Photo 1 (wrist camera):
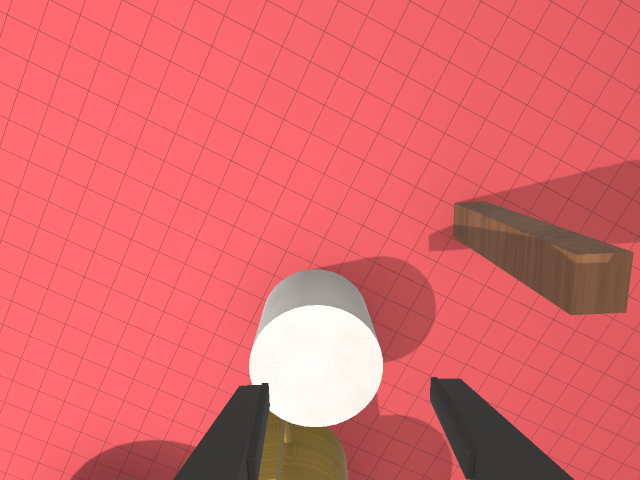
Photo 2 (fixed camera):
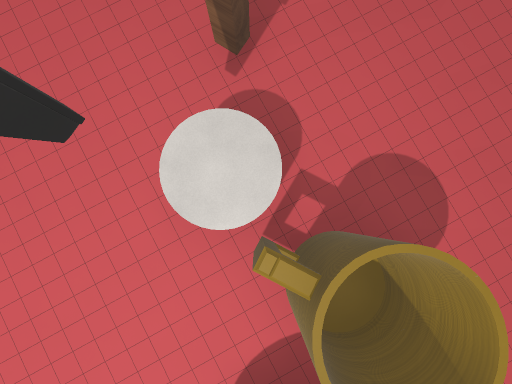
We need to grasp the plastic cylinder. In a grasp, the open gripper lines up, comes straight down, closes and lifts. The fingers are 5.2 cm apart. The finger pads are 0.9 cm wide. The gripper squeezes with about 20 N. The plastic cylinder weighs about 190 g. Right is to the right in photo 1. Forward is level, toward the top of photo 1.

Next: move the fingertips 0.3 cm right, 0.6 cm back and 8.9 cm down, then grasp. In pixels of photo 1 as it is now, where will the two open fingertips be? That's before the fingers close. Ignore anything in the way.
[290, 307] and [388, 304]

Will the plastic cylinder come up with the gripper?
No.

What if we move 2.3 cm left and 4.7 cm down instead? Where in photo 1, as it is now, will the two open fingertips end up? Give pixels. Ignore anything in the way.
[226, 331] and [347, 328]
